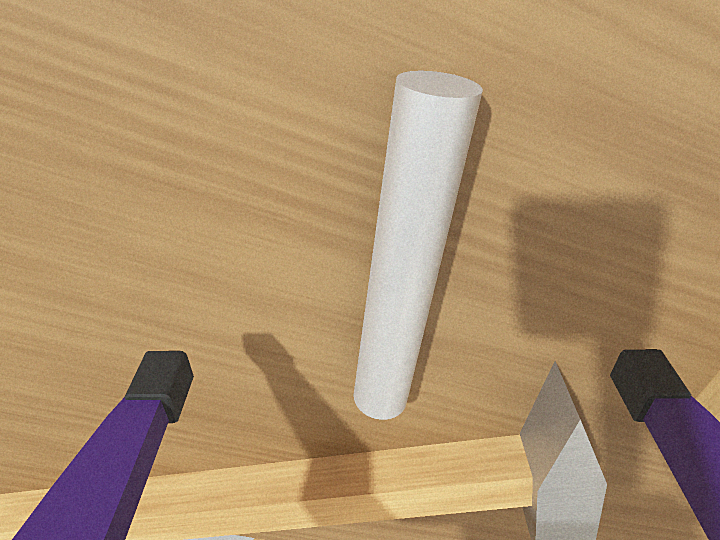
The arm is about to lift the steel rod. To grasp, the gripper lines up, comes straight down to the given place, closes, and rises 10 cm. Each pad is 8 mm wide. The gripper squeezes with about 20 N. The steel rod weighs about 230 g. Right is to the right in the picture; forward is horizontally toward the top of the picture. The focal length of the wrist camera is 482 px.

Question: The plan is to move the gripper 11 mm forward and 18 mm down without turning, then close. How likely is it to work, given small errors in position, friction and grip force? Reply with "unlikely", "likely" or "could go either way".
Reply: could go either way

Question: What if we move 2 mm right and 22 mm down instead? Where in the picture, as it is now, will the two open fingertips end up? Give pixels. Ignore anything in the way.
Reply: (219, 306) and (588, 304)

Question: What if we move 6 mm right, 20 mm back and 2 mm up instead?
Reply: (226, 419) and (616, 418)
